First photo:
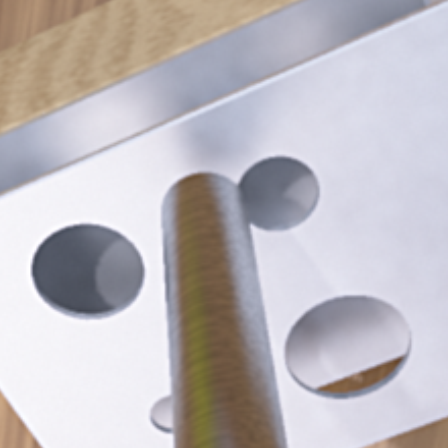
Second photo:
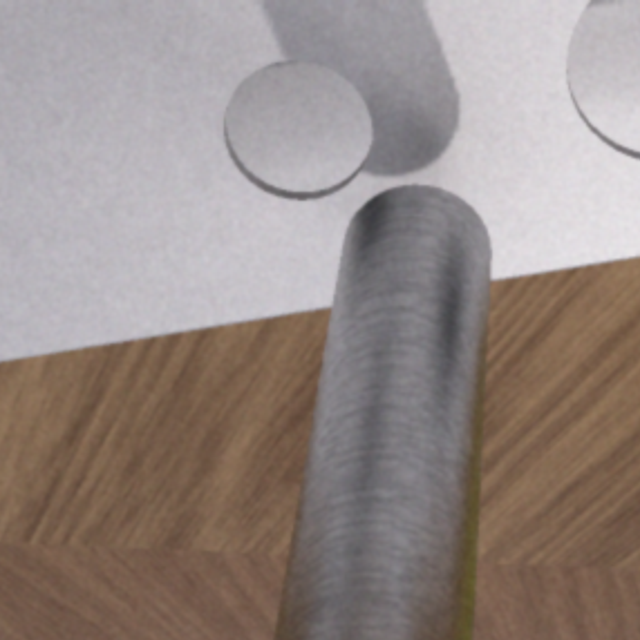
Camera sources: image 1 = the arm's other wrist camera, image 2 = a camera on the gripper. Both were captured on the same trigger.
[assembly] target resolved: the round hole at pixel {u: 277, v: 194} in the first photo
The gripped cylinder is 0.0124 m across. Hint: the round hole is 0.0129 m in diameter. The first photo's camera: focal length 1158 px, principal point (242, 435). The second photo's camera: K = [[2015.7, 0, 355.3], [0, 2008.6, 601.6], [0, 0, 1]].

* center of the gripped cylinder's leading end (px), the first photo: (204, 211)
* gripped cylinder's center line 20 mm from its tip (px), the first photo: (212, 288)
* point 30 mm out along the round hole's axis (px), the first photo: (301, 305)
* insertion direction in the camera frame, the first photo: [-0.08, -0.65, 0.76]
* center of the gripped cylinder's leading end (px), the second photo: (417, 252)
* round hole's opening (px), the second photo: (297, 131)
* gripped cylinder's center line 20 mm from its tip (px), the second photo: (403, 376)
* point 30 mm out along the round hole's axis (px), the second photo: (258, 299)
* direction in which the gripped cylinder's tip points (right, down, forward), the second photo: [0.08, -0.60, 0.79]
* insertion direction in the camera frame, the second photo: [0.07, -0.60, 0.79]
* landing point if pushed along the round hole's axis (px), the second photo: (423, 196)
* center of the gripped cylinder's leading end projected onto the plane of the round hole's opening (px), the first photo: (200, 175)

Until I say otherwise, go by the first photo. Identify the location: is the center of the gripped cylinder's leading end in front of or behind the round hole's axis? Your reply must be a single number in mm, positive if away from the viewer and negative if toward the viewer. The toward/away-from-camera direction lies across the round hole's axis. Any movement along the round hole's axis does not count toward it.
-5.3

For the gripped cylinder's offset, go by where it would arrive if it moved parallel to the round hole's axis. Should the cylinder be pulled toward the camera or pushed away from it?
pushed

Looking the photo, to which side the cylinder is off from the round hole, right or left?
Left

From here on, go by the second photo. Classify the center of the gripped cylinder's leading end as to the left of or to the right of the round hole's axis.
right

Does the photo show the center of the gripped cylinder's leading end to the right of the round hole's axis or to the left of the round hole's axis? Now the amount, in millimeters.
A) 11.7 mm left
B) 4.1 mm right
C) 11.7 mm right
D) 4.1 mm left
C
